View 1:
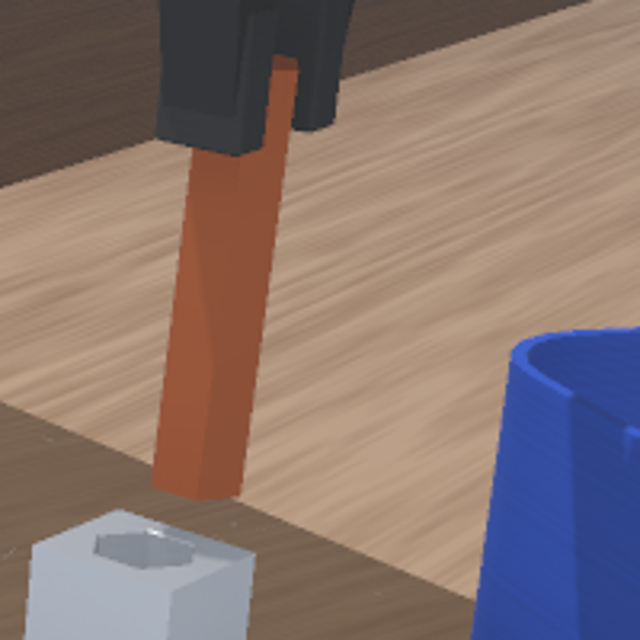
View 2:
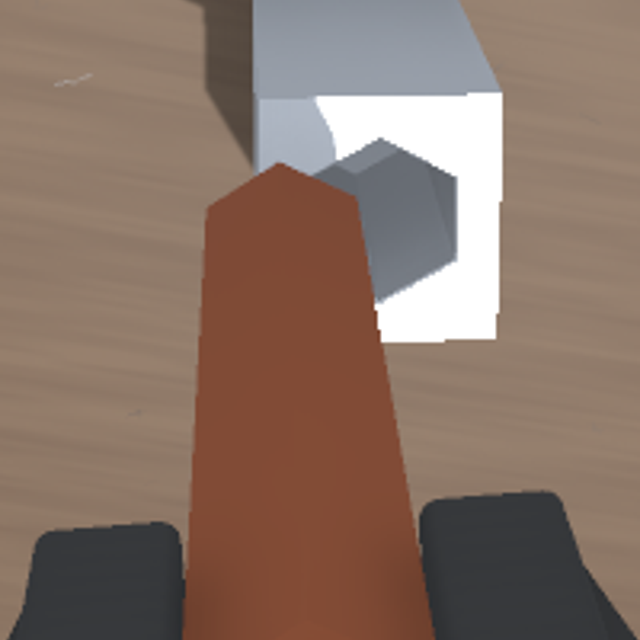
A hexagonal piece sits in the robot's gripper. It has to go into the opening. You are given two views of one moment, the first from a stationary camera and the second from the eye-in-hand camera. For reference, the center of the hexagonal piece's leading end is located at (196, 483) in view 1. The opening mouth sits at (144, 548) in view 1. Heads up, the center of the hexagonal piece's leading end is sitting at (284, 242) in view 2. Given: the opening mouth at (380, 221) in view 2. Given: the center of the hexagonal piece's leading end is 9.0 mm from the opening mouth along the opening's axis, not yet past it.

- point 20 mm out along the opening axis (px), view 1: (156, 424)
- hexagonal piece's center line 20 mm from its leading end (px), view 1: (212, 359)
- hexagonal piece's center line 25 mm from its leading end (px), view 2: (292, 375)
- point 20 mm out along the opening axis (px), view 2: (400, 319)
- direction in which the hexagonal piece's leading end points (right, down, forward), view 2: [-0.04, -0.24, 0.97]
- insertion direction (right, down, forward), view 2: [-0.05, -0.26, 0.96]
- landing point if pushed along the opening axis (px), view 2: (281, 203)
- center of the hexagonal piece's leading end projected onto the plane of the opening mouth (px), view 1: (190, 537)
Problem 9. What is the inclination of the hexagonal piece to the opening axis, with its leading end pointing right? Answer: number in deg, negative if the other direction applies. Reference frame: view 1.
-1
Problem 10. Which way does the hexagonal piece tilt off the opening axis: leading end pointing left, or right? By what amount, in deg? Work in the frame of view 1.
1 degree left
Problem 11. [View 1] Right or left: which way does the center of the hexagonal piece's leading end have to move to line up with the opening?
left
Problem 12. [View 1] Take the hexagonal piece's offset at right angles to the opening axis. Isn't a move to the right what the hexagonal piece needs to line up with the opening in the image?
No
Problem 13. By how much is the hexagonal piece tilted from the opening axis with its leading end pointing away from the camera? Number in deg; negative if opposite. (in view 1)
0
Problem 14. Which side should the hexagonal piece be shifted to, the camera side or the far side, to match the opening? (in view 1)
The camera side, 6.9 mm.
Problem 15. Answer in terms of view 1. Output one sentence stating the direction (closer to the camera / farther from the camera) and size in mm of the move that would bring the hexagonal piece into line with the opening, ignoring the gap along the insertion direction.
Move it 6.9 mm closer to the camera.
